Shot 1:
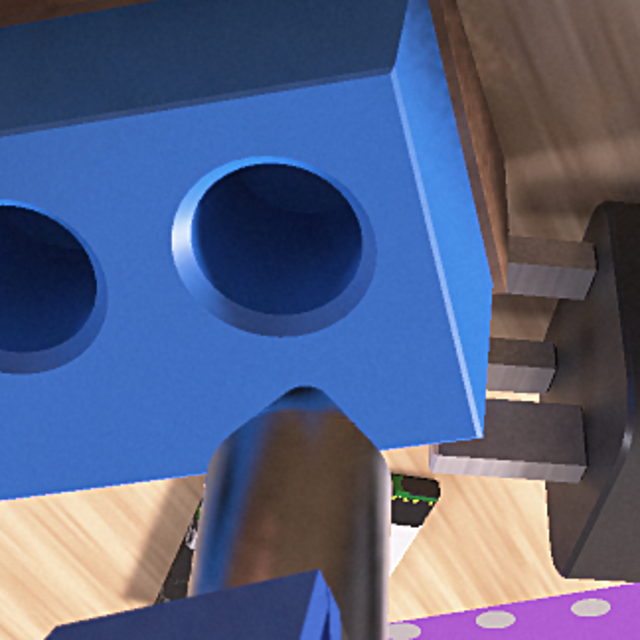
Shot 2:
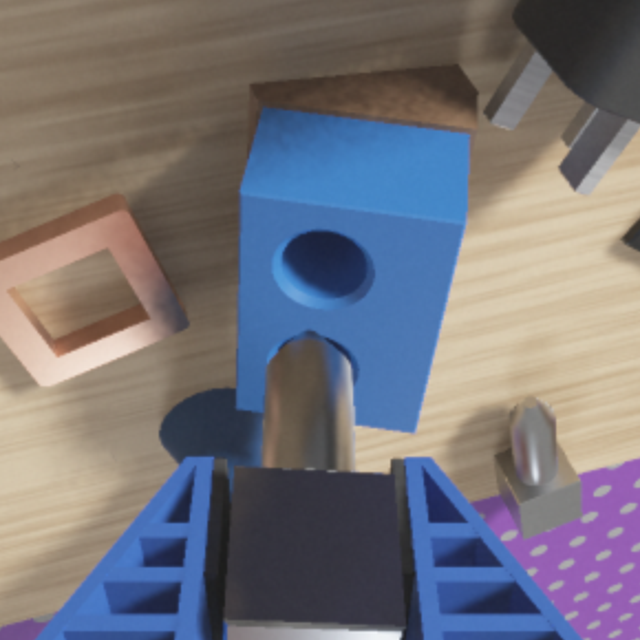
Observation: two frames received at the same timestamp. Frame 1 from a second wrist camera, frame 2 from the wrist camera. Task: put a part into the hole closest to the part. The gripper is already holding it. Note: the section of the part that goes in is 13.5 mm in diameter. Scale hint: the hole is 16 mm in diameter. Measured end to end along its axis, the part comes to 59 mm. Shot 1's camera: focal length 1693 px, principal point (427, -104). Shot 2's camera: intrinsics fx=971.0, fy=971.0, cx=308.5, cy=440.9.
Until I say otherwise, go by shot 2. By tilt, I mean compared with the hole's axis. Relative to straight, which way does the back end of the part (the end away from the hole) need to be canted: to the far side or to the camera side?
Far side
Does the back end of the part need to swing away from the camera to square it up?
Yes
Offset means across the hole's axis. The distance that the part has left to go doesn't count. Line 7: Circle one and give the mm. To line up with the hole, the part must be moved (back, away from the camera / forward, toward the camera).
Back, away from the camera, 6.6 mm
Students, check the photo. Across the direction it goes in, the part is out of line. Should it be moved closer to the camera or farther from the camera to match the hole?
Farther
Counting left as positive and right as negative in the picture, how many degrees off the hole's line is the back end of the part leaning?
-7°
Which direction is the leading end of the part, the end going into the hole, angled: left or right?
left
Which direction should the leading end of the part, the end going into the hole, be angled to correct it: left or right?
right
